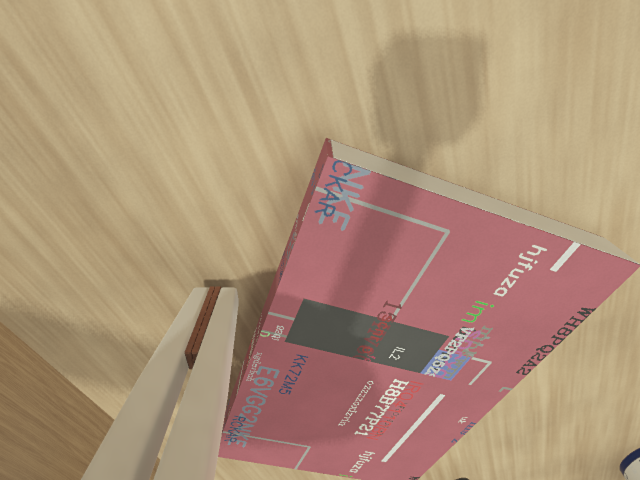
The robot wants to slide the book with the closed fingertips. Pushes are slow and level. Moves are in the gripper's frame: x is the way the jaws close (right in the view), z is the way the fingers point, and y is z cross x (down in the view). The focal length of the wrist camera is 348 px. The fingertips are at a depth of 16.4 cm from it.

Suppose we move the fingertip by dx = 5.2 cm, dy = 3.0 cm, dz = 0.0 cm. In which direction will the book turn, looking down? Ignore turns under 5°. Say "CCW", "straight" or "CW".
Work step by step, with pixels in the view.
The push goes from [217, 293] to [325, 337].
In the view, it goes mostly right.
The center of mass is at [379, 362]. Projected to the push's height, it's at [378, 356].
The push's line passes through the center of mass.
Pushing right, through the center of mass, slides it with almost no turn.
Answer: straight

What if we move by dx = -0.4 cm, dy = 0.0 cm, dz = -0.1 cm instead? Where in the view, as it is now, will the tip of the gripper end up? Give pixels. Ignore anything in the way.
[209, 294]
